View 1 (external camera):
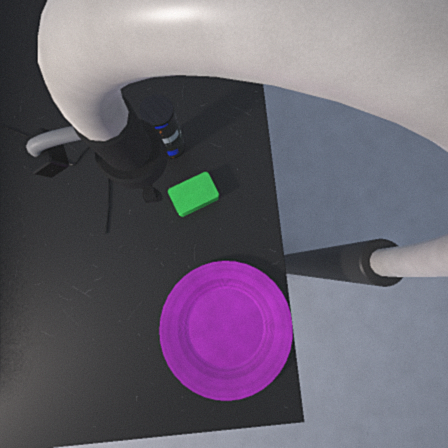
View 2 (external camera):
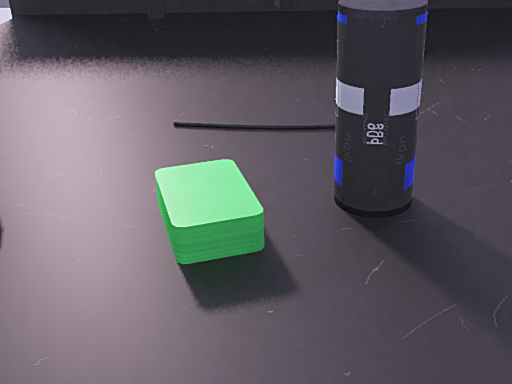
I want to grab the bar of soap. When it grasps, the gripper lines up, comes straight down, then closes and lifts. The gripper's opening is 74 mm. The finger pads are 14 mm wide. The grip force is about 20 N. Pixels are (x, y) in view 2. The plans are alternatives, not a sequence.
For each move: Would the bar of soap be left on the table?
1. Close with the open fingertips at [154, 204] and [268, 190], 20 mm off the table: No.
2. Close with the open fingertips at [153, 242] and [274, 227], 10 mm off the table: No.
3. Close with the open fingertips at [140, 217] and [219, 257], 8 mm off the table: Yes.
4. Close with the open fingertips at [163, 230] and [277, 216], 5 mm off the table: No.
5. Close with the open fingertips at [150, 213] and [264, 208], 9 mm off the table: No.
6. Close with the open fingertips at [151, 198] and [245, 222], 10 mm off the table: Yes.
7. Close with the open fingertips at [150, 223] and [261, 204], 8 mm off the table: No.
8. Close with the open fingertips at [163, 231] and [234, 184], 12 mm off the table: Yes.
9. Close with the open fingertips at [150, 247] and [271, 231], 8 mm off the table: No.
